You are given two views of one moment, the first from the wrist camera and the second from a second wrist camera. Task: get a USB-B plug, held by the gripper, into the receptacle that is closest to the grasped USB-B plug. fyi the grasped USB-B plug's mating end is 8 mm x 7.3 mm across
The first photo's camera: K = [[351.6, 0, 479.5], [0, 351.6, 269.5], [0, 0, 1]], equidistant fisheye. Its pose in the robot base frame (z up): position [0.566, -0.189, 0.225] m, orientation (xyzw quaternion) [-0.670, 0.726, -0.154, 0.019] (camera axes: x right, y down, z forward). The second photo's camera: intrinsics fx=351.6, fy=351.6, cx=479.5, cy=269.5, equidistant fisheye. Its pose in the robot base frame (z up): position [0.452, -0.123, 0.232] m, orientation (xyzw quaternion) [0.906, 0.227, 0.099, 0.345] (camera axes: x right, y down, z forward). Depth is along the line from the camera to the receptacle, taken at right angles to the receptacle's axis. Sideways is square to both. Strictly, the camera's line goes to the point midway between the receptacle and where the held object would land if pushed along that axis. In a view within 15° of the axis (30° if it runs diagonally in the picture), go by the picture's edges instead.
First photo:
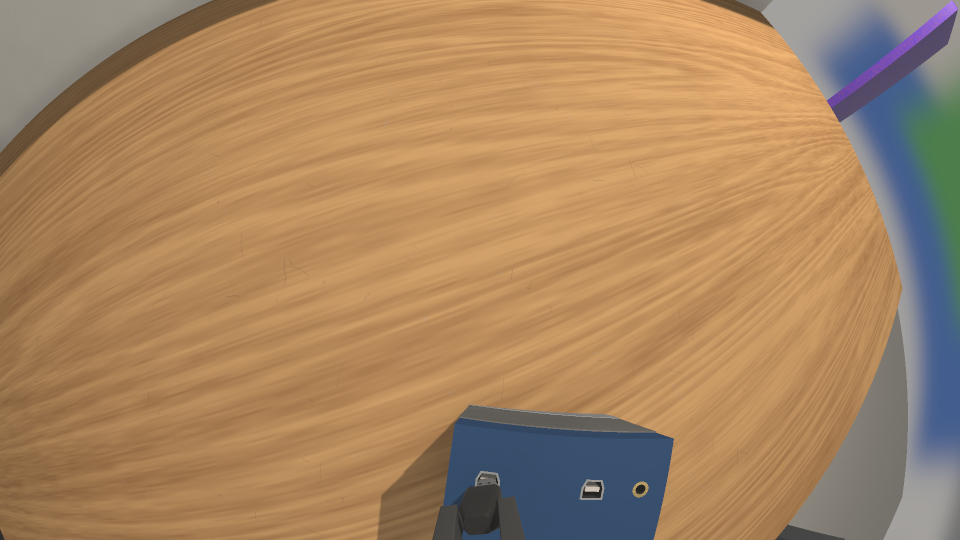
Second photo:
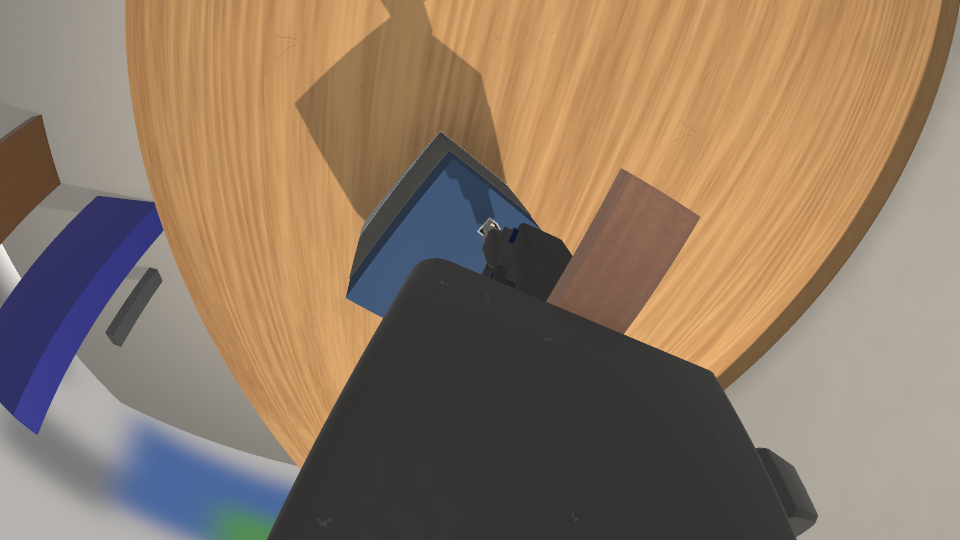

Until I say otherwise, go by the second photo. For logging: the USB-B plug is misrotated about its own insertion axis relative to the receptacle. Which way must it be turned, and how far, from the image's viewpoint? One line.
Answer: clockwise 18 degrees
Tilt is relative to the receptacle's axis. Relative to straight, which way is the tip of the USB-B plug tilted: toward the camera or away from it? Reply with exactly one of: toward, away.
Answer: away
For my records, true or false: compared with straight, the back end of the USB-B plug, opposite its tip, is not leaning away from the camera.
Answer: True
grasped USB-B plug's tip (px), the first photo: (487, 486)
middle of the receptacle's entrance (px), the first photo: (487, 482)
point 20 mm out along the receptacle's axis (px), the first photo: (485, 498)
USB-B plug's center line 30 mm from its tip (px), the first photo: (479, 519)
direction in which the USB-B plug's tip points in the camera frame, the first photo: [0.11, 0.21, 0.97]
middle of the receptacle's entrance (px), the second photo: (489, 229)
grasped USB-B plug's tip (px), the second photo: (491, 233)
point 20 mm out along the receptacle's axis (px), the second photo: (498, 247)
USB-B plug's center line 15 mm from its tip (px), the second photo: (497, 244)
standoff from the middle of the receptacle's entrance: 5 mm
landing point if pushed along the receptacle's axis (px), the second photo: (489, 229)
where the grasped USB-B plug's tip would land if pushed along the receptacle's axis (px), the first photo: (488, 482)
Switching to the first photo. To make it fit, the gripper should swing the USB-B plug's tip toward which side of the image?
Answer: Left
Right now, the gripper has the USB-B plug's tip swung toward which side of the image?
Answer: Right
